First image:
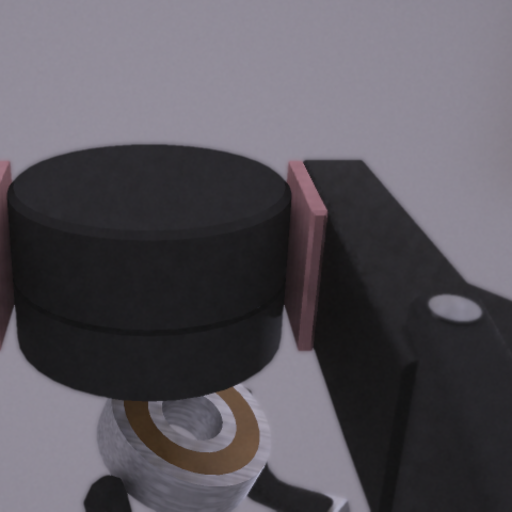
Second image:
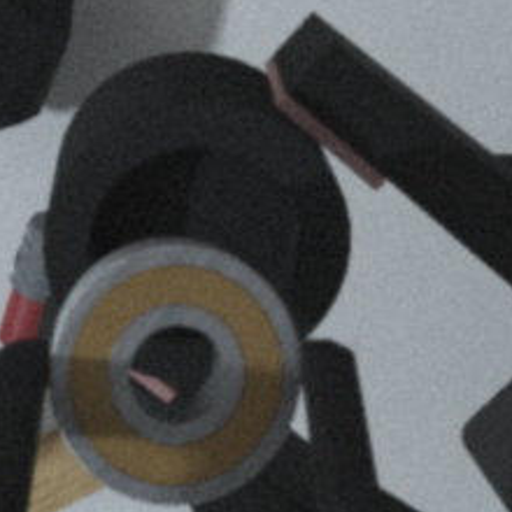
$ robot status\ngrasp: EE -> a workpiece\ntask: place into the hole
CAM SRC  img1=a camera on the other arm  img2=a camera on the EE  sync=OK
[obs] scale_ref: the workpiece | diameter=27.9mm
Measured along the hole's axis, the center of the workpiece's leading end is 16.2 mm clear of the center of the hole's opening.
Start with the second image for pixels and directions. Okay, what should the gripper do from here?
Swing the workpiece's back end 5° to the left and 21° away from the viewer, pivoting on its leading end. Move the workpiece 5 mm to the right and 5 mm toward the viewer. Then guide it straight in.

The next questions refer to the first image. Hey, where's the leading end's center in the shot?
(192, 414)

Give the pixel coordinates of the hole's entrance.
(149, 325)

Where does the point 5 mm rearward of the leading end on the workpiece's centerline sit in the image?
(182, 434)

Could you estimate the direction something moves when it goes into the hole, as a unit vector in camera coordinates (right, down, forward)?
[0.00, -0.93, -0.37]

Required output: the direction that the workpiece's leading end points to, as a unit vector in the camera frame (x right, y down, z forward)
[0.31, -0.80, -0.52]

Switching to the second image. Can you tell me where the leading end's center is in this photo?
(170, 356)

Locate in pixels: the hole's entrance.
(198, 248)

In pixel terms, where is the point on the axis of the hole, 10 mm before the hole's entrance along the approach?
(203, 286)

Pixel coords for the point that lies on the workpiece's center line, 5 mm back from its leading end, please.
(174, 366)

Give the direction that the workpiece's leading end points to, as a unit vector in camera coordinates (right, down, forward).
[-0.11, 0.09, 0.99]

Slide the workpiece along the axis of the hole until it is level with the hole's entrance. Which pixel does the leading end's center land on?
(165, 287)

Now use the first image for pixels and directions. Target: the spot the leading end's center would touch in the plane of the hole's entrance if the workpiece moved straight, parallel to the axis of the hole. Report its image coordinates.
(194, 327)

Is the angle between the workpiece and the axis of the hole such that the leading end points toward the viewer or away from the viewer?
Toward

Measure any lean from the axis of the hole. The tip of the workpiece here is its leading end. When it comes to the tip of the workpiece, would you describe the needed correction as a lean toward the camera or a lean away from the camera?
Away
